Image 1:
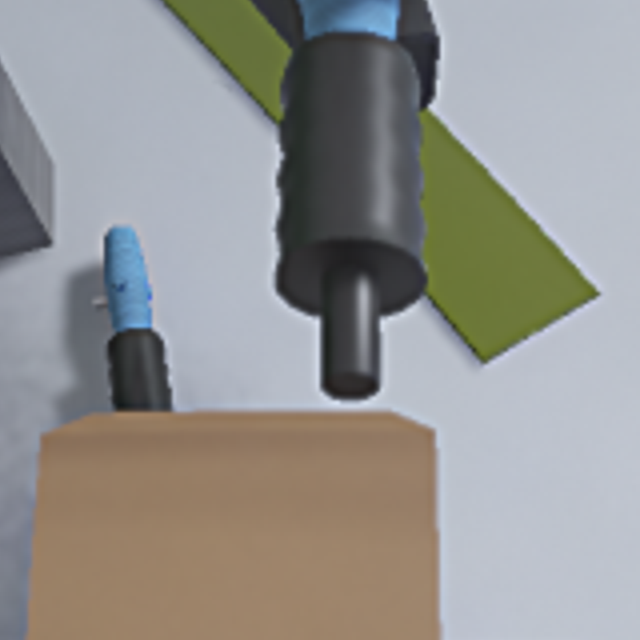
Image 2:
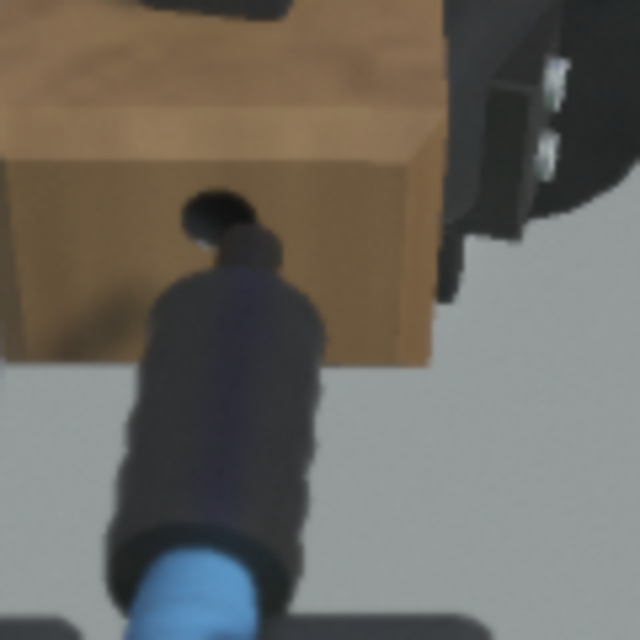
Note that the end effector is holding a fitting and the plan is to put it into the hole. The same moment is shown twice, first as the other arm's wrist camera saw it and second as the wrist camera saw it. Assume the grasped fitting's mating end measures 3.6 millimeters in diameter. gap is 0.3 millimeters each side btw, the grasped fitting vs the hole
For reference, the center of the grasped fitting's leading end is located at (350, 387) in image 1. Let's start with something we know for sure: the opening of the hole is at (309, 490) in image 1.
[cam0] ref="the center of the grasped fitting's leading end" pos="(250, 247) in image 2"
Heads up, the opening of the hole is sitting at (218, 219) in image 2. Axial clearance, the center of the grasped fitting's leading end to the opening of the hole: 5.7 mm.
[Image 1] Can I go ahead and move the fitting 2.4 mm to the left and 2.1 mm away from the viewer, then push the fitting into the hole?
Not yet. Swing the fitting's tail end 3.0° toward the viewer, pivoting on its tip. Then make that move, and guide it straight in.
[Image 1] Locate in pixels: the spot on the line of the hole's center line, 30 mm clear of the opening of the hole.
(312, 88)
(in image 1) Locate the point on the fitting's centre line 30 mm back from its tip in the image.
(350, 23)
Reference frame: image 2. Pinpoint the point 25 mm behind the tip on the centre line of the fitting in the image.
(199, 584)
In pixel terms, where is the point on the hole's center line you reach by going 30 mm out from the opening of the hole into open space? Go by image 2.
(186, 609)
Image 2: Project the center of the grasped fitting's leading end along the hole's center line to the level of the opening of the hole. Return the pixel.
(254, 186)
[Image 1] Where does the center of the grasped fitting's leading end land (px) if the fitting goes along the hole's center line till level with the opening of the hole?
(350, 476)
